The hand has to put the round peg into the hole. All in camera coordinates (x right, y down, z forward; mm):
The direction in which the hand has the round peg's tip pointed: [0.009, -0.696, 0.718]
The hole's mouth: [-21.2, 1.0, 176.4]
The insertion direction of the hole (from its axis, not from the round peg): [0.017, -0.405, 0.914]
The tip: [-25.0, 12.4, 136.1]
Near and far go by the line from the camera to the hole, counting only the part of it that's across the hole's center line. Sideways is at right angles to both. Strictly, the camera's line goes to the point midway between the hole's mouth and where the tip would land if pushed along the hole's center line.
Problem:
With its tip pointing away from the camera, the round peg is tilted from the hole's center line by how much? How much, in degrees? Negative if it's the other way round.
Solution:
-18.9
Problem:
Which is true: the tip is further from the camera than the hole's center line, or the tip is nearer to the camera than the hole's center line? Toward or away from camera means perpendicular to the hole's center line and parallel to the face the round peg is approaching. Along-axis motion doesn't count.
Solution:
Nearer
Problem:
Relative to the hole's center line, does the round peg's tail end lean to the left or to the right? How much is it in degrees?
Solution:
Right, 7.3 deg
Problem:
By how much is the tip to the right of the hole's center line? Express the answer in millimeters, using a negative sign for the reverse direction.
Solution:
-4.9
